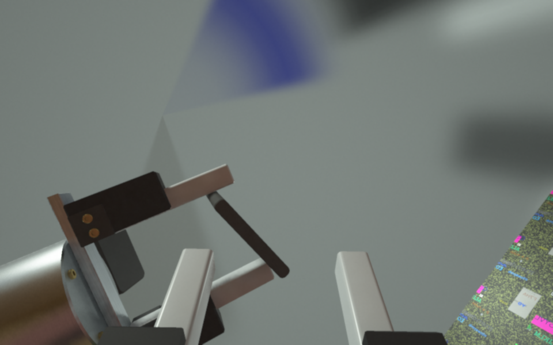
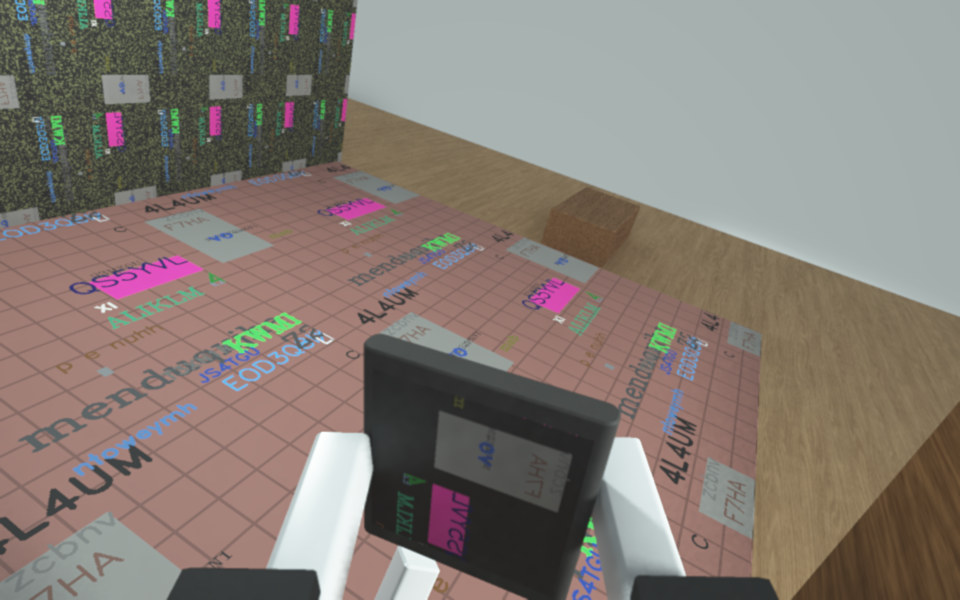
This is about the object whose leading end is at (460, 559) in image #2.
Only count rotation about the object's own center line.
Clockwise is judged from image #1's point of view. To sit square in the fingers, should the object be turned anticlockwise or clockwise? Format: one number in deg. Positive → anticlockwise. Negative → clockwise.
-19.9

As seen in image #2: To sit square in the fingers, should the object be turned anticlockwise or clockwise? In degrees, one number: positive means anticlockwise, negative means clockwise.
19.9
